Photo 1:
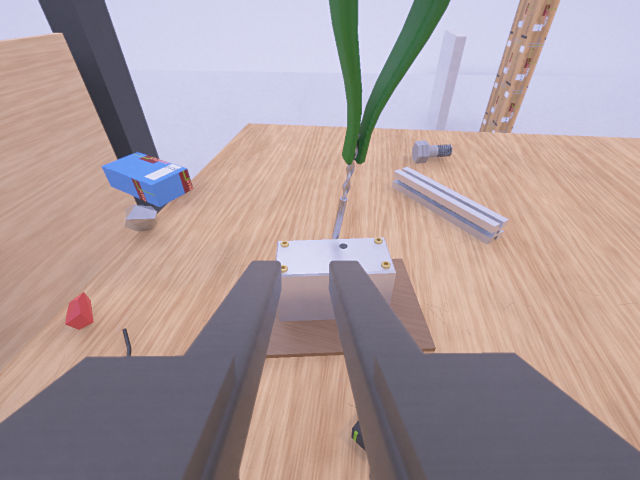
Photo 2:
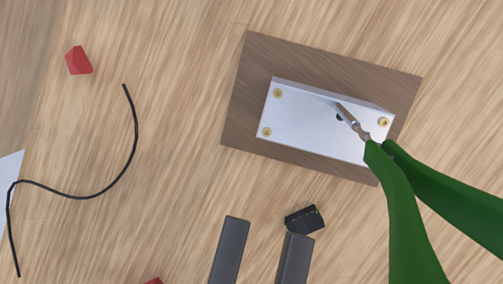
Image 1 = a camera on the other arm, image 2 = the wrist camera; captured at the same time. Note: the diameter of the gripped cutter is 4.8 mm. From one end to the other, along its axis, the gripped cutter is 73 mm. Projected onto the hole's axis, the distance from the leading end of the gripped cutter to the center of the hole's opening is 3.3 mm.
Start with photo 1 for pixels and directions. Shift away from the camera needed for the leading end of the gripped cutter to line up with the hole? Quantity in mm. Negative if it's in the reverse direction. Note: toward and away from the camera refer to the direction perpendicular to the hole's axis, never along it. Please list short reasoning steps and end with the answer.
Photo 1: leading end at [335, 237], hole at [343, 245]
Photo 2: leading end at [336, 106], hole at [341, 116]
Let g be the gap along the axis, d the offset away from photo 1's camera, and s the offset to the right in photo 1
s ≈ -5.7 mm
In photo 1 it looks 5.5 mm out along the axis: 0.78 g + 0.63 d + 0.01 s = 5.5
In photo 2 it looks 2.2 mm across the axis (right is positive): 0.92 d + 0.39 s = 2.2
Solving: g = 3.2 mm, d = 4.8 mm
So: -4.8
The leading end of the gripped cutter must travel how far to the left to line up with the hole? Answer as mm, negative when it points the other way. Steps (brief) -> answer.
Leading end at [335, 237], hole at [343, 245]
Gap along the axis ≈ 3.3 mm
Pushed straight in, it lands at [335, 241]
Its miss has a component of 8.4 px to the left
Scale that way ≈ 1.48 px/mm
Offset = 8.4 / 1.48 = 5.7 mm
So: -5.7
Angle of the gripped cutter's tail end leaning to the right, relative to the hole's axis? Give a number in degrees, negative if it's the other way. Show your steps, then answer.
Leading end at [335, 237]
50 mm back along its center line: [349, 172]
If it were straight, that would be at [337, 168]
The difference has a component of 12.3 px to the right
At about 1.75 px/mm, that's 12.3 / 1.75 = 7.0 mm
Its tail end leans asin(7.0 / 50) = 8° that way, so its leading end points to the left
So: 8
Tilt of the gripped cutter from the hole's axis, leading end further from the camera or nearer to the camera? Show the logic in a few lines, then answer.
Leading end at [335, 237]
50 mm back along its center line: [349, 172]
If it were straight, that would be at [337, 168]
The difference has a component of 2.8 px nearer to the camera
At about 0.78 px/mm, that's 2.8 / 0.78 = 3.6 mm
Its tail end leans asin(3.6 / 50) = 4° that way, so its leading end points further from the camera
So: Further
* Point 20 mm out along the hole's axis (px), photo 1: [344, 221]
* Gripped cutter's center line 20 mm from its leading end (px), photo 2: [347, 117]
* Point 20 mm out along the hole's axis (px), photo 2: [348, 123]
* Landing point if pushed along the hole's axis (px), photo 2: [335, 105]
